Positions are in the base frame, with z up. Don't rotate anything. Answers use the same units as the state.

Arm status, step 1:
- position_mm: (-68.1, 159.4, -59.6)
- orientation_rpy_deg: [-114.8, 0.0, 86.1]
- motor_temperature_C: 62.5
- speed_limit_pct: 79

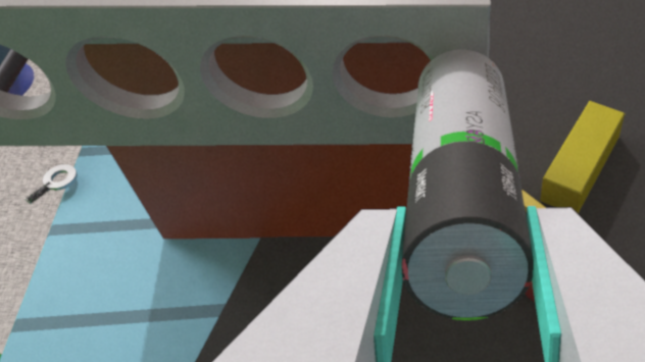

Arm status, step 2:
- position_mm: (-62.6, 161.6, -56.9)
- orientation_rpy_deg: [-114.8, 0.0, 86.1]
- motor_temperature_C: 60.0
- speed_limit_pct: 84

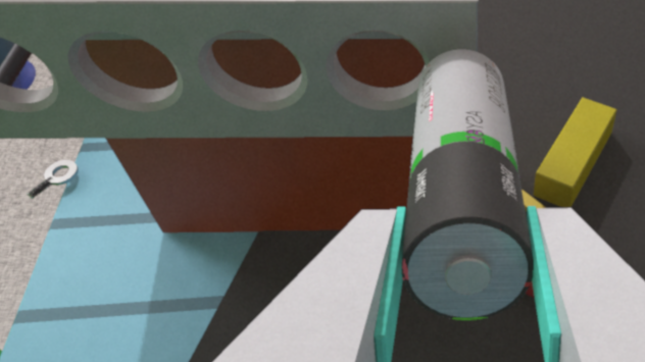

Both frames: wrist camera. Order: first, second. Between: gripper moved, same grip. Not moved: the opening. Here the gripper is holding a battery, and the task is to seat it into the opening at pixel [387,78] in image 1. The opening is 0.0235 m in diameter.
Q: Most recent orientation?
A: [-114.8, 0.0, 86.1]
